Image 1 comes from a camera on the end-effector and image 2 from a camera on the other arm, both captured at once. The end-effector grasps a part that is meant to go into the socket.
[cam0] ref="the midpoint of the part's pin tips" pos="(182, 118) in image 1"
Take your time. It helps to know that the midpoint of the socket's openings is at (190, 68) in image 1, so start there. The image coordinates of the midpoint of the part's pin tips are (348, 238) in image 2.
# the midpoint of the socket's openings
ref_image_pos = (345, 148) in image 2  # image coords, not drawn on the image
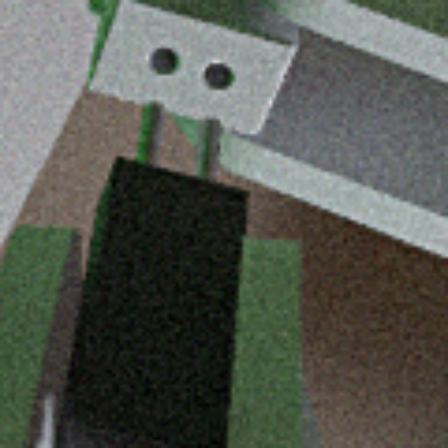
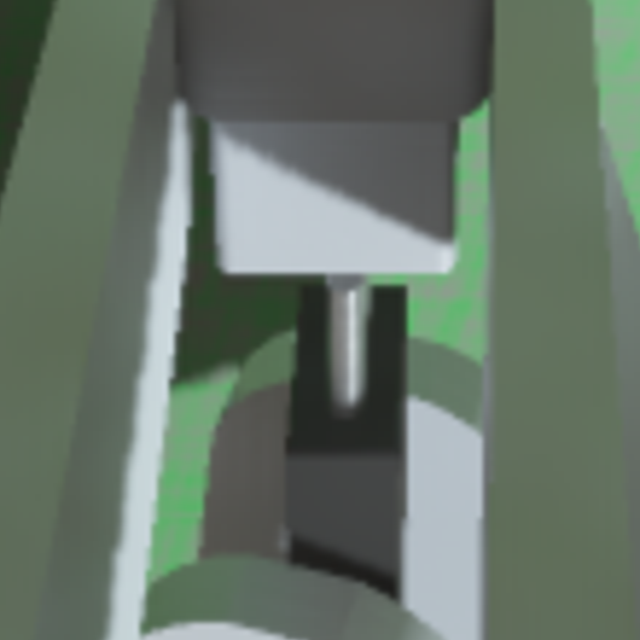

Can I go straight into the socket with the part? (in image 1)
Yes. It's lined up and straight, so slide it straight in.
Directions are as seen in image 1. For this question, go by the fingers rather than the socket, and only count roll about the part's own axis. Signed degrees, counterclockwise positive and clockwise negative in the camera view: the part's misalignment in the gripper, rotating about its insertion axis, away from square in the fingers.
-15.4°
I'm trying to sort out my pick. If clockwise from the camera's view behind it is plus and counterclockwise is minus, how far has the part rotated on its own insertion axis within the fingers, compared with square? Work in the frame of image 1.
15.4°
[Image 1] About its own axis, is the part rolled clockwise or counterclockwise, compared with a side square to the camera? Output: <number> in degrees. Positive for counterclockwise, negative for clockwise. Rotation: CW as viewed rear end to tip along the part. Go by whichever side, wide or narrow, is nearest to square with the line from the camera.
-11.9
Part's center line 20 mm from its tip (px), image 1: (161, 289)
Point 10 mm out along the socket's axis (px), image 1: (180, 142)
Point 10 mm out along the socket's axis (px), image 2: (346, 281)
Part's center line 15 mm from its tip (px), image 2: (349, 426)
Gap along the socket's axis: 7 mm
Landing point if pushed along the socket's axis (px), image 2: (347, 146)
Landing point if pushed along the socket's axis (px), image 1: (188, 68)
